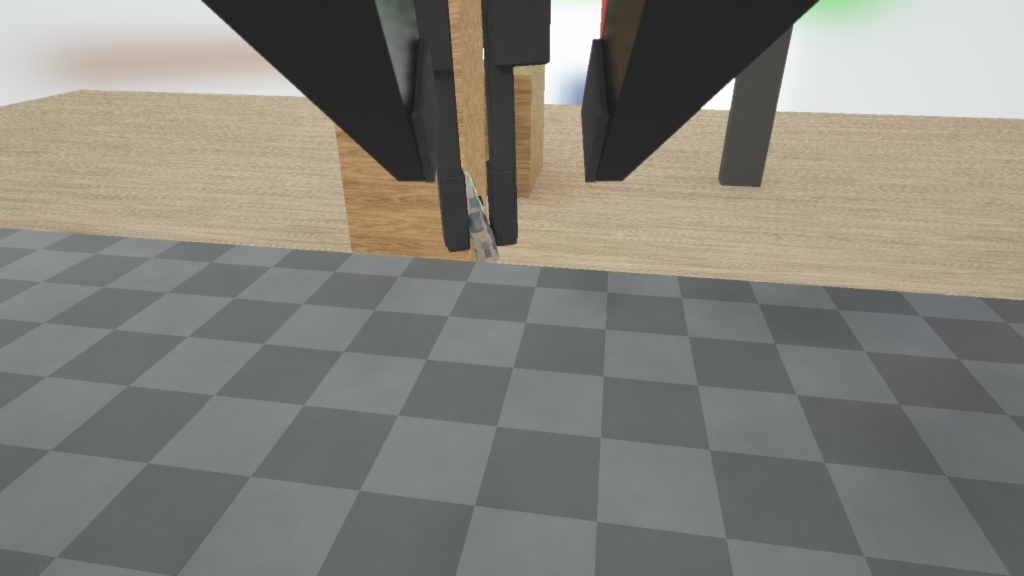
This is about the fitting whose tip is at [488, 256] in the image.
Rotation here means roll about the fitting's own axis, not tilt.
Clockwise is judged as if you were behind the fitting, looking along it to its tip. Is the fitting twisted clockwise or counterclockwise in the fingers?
Clockwise

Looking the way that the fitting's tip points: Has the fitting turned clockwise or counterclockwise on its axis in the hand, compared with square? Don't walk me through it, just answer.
Clockwise

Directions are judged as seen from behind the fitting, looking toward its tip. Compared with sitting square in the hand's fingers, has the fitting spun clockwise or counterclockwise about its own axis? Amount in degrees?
Clockwise, 10°

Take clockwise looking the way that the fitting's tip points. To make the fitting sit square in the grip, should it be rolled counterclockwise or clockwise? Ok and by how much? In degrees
Counterclockwise, 10°
